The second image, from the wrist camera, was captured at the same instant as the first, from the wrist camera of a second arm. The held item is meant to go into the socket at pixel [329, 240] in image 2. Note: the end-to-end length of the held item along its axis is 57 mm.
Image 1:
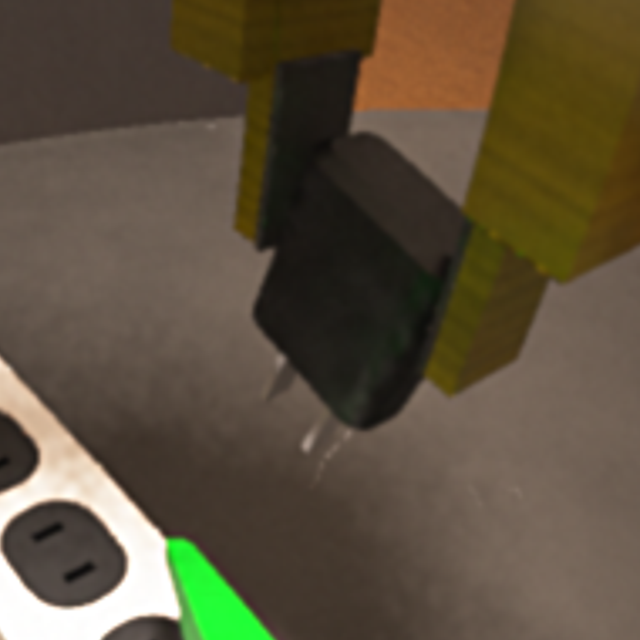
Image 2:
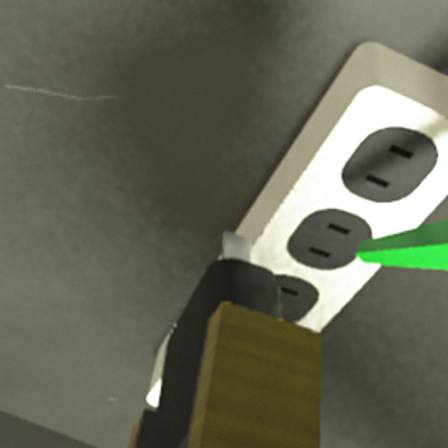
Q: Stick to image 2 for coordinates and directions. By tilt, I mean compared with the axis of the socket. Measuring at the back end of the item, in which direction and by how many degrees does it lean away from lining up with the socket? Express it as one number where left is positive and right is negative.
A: -5°

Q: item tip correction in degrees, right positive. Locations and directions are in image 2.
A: 5

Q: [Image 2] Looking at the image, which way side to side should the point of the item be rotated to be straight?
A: Right

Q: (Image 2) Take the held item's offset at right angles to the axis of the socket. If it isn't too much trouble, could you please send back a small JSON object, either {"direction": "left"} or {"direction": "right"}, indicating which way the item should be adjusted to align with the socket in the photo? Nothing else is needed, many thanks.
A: {"direction": "right"}

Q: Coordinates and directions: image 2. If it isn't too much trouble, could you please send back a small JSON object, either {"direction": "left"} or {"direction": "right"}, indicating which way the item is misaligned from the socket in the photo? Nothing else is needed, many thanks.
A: {"direction": "left"}

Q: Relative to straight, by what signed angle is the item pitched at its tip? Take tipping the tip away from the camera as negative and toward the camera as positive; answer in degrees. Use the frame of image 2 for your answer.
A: -11°

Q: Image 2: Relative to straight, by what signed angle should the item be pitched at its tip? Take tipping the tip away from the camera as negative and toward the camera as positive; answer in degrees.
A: +11°

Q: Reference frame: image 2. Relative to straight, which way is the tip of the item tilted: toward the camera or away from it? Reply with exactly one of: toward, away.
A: away

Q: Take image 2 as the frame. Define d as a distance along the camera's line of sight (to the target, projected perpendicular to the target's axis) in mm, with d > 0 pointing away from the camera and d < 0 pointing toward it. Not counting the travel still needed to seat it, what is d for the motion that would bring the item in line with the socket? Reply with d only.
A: 34.3

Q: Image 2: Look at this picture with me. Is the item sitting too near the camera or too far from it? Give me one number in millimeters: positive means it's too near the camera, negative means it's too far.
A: +34.3 mm

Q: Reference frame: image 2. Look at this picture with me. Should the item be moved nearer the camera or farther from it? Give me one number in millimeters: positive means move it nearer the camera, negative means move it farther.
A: -34.3 mm
